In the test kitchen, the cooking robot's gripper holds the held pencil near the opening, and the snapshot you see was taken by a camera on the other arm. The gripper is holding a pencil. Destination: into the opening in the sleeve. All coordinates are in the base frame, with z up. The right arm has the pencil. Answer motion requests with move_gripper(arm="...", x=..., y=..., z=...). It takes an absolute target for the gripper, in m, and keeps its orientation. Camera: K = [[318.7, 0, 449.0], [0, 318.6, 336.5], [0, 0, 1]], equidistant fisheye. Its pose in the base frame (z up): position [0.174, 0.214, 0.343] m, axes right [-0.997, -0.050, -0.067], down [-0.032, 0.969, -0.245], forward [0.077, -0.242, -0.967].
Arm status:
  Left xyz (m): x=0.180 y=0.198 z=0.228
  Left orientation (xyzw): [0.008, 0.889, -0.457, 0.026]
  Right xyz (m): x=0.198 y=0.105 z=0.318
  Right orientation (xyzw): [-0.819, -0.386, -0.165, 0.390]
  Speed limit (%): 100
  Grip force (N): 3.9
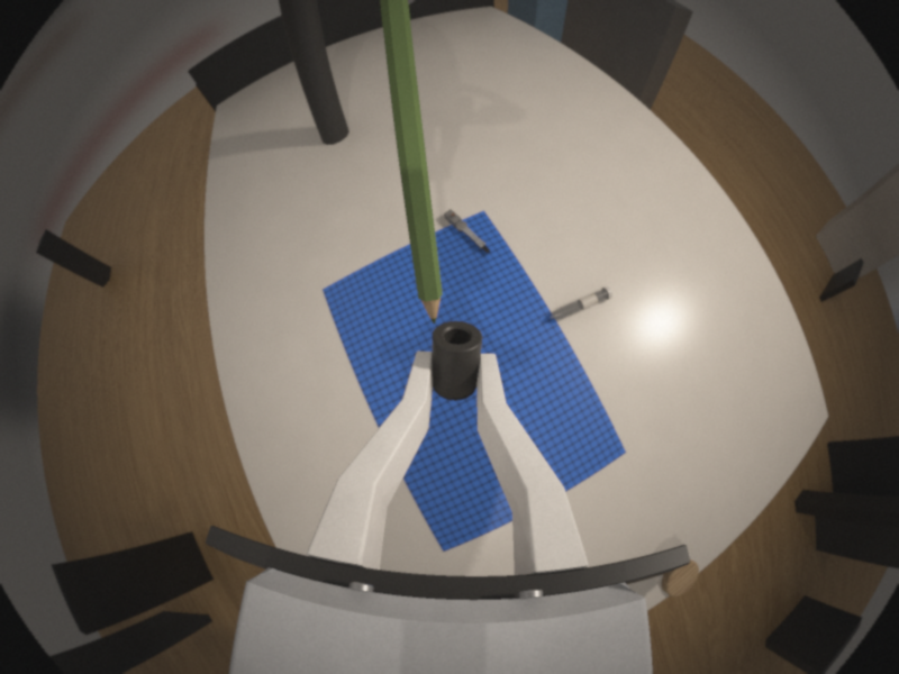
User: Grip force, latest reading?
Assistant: 3.9 N

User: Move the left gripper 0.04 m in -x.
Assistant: move_gripper(arm="left", x=0.140, y=0.198, z=0.228)
